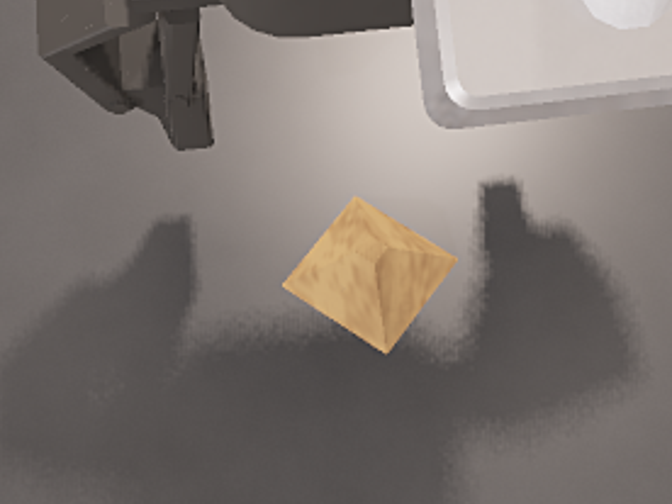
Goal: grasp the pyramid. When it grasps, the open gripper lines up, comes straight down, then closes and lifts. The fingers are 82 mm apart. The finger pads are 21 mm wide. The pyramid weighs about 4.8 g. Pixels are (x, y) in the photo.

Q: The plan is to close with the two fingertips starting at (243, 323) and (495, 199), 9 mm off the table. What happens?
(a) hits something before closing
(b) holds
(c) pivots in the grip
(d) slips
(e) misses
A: d
